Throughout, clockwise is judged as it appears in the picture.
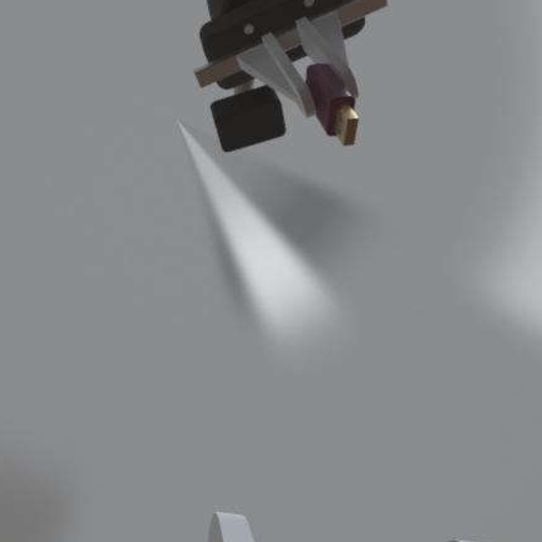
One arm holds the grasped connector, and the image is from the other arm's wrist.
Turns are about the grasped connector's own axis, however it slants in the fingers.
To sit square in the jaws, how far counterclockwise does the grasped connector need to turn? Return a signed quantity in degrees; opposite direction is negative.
18
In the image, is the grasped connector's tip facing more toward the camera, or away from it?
Toward
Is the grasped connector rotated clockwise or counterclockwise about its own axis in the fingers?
Clockwise
